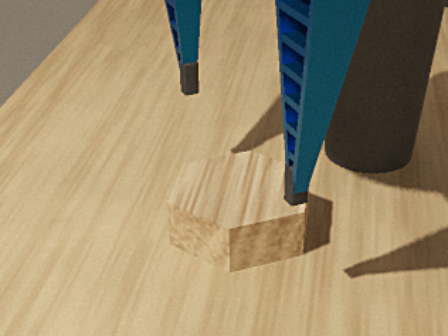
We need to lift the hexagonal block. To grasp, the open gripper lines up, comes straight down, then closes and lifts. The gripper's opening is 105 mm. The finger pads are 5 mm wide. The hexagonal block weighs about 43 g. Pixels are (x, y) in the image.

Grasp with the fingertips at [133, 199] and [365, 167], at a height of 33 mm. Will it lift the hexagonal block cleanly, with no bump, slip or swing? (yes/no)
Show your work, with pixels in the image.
Way in: clear.
Between the pads: nothing. They close 10 mm short of it.
Answer: no
